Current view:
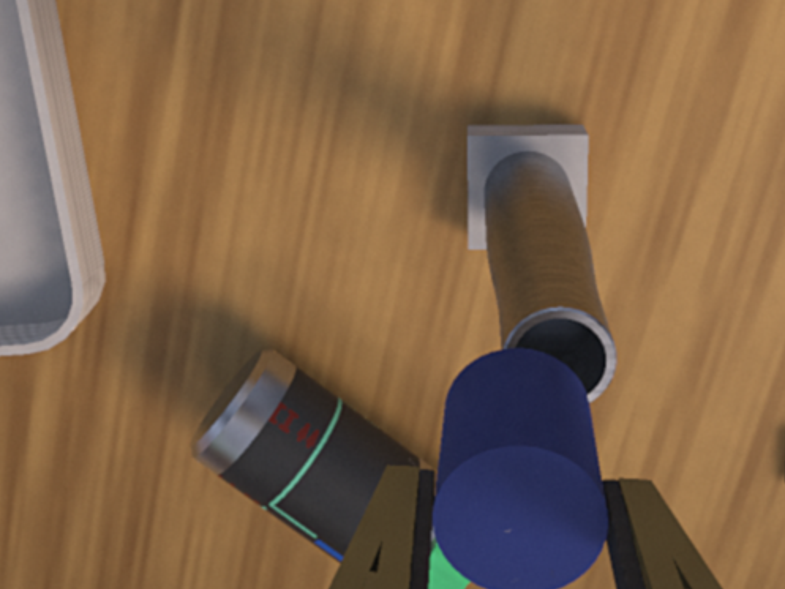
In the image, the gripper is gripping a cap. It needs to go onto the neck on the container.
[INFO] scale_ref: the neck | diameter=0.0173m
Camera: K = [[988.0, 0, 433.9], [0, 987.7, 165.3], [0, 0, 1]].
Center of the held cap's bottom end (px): [516, 412]
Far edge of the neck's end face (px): [566, 412]
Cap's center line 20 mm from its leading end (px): [519, 498]
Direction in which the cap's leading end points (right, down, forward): [0.07, -0.28, 0.96]
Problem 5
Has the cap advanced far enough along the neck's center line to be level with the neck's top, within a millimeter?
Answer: No
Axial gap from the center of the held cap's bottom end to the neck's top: 0.011 m
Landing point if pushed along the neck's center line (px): [513, 376]
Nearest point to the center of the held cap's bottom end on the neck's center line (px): [566, 397]
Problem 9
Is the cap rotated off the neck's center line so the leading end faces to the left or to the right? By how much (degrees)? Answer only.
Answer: Right, 1.9°
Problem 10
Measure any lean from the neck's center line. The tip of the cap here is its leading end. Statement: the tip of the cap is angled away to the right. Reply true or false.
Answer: true
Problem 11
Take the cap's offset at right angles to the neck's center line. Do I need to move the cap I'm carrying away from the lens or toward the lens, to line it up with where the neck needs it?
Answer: I need to move it toward the lens.
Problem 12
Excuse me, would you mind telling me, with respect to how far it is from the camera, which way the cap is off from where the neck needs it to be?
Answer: Too far from the camera
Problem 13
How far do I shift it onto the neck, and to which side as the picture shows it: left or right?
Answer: 7 mm to the right
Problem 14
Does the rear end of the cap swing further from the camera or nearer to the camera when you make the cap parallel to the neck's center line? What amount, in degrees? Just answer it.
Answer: Nearer, 0.8°
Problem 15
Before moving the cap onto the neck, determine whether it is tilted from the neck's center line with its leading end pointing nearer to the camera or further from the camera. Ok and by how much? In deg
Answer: Nearer, 0.8°
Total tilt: 2.1°
